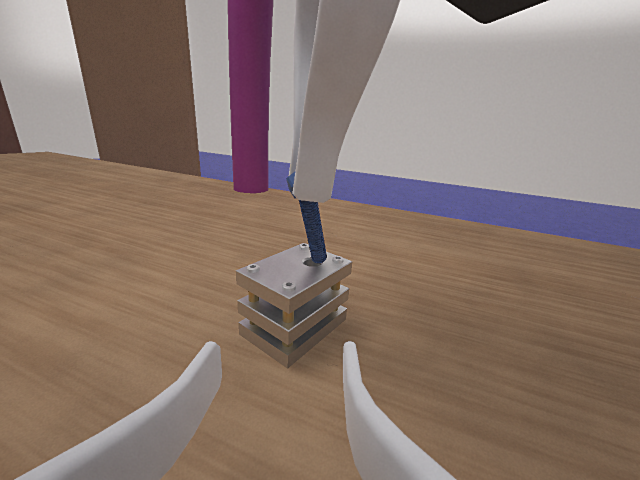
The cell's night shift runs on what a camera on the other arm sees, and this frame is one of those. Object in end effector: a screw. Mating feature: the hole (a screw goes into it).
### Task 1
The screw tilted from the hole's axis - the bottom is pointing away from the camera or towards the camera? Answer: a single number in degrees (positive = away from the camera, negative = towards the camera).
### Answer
23
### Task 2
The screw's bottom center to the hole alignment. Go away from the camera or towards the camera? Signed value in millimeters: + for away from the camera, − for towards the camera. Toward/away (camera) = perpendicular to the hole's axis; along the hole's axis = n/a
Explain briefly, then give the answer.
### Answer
Bottom at [319, 257], hole at [312, 261]
Gap along the axis ≈ 2.1 mm
Pushed straight in, it lands at [319, 261]
Its miss has a component of 0.6 px away from the camera
Scale that way ≈ 0.88 px/mm
Offset = 0.6 / 0.88 = 0.7 mm
Answer: -0.7
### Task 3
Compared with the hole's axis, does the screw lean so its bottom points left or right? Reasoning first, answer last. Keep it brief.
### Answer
Bottom at [319, 257]
30 mm back along its center line: [310, 211]
If it were straight, that would be at [323, 200]
The difference has a component of 11.8 px left
At about 2.22 px/mm, that's 11.8 / 2.22 = 5.3 mm
Its back end leans asin(5.3 / 30) = 10° that way, so its bottom points right
Answer: right
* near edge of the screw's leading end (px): [319, 263]
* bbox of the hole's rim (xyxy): [303, 257, 321, 265]
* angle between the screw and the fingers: 29°
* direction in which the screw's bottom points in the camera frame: [0.11, 0.71, 0.70]
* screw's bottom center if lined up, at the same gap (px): [312, 258]
